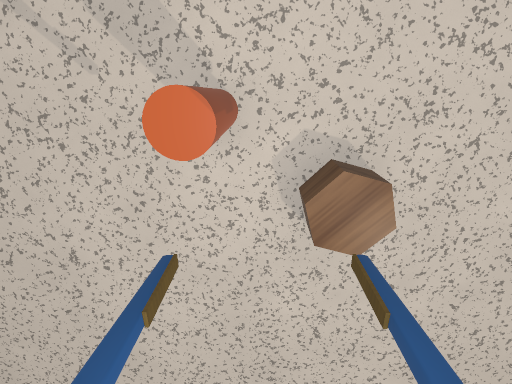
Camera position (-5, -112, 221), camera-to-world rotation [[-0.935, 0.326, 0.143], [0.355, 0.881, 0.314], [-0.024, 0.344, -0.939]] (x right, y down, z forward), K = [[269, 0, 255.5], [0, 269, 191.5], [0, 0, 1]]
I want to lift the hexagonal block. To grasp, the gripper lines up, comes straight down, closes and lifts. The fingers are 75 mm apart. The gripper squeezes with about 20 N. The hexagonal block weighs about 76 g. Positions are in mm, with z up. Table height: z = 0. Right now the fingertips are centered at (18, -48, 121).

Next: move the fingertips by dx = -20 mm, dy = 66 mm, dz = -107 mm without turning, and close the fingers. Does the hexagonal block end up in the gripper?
No

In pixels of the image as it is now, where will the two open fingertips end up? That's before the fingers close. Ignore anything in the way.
(268, 243) and (354, 242)

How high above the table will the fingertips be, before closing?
14 mm
